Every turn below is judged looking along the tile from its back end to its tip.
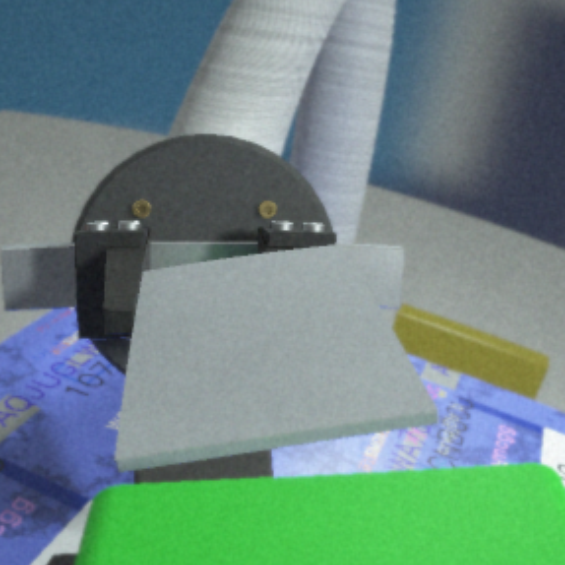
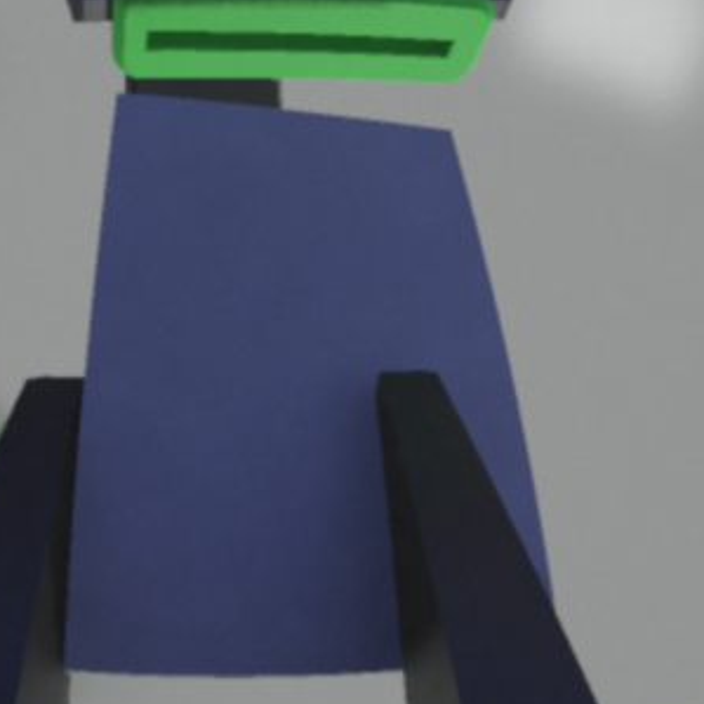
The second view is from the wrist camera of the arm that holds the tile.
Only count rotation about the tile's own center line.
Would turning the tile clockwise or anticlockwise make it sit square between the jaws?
anticlockwise
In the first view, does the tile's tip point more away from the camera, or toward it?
toward
